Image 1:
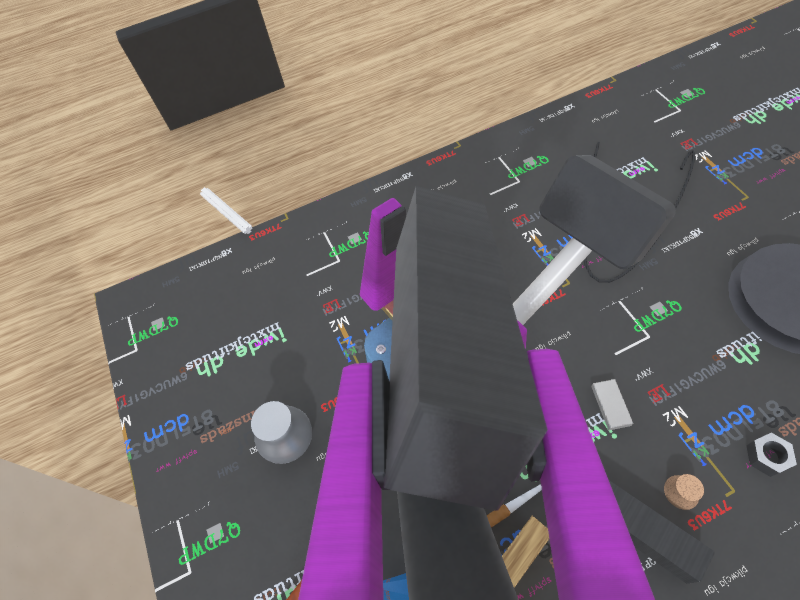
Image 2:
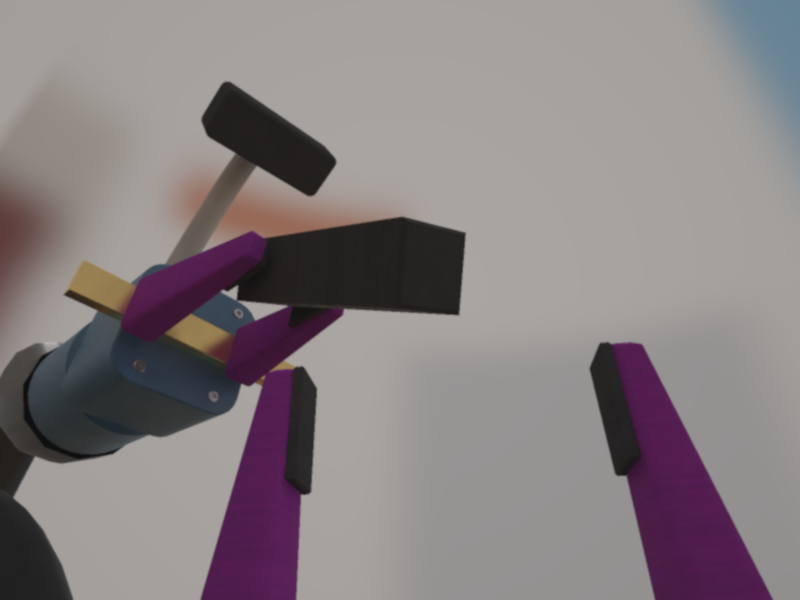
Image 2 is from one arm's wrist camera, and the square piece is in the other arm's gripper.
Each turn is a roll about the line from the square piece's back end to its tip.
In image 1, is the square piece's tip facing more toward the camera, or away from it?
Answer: away
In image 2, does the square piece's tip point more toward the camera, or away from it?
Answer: toward
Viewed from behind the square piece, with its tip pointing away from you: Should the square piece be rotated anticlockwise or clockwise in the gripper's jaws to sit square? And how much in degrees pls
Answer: anticlockwise, 22°
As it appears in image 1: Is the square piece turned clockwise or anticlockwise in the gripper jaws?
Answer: clockwise
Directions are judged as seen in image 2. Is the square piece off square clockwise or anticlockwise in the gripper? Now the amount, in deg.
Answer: anticlockwise, 22°
